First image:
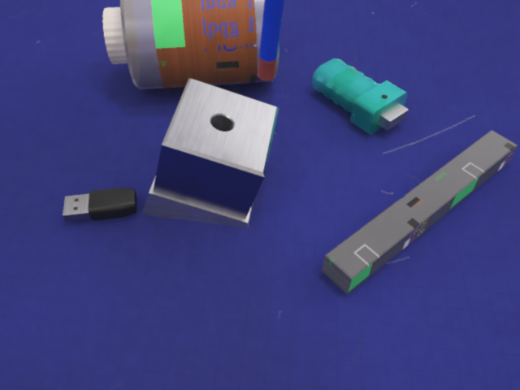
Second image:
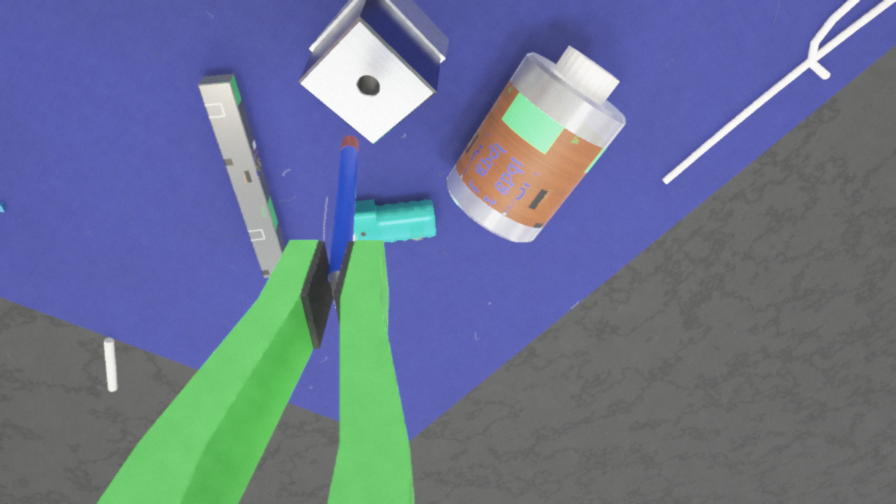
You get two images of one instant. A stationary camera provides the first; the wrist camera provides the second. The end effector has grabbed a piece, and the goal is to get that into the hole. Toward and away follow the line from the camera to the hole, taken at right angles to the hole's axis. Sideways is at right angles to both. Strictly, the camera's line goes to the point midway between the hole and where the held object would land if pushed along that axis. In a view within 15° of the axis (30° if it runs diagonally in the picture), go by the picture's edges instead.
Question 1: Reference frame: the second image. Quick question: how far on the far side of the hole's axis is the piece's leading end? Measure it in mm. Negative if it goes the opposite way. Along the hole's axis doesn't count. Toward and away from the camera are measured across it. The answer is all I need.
12.5
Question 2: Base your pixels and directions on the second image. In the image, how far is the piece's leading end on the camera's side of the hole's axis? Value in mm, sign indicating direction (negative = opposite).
-12.5
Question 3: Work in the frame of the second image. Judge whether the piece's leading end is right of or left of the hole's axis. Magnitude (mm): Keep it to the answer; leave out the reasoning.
0.5 mm left
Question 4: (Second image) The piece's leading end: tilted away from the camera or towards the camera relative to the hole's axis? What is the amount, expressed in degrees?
9.9° away
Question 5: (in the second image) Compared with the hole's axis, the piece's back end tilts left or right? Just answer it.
Right
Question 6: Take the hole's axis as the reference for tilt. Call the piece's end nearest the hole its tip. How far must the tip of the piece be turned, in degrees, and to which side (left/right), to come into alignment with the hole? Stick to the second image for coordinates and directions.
5.8 degrees, right
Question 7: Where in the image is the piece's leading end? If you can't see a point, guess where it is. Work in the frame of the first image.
(265,77)
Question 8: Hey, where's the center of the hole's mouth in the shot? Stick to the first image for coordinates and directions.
(222,122)
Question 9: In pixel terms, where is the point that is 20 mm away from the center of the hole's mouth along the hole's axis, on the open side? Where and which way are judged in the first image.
(233,87)
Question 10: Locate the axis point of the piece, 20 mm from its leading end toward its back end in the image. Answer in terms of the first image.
(270,33)
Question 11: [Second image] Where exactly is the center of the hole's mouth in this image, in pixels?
(368,86)
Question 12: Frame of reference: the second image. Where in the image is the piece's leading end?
(350,141)
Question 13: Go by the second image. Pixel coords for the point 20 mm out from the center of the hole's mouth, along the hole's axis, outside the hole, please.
(361,110)
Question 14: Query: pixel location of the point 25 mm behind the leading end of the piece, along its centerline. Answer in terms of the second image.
(348,172)
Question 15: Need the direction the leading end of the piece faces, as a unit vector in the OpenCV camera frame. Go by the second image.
[-0.11, -0.65, 0.75]
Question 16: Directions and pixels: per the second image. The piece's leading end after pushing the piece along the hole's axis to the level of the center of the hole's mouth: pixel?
(360,108)
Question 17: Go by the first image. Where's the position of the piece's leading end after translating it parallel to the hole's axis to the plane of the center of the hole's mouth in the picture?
(249,123)
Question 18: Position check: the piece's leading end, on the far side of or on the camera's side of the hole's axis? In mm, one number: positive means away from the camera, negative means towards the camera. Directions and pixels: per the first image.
5.3
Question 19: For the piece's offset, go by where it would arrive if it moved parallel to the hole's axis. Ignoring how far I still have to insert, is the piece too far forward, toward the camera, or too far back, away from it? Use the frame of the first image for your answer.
It's too far back.
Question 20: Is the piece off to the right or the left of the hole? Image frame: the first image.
It's off to the right.
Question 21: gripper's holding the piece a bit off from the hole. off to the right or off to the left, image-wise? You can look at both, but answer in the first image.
to the right
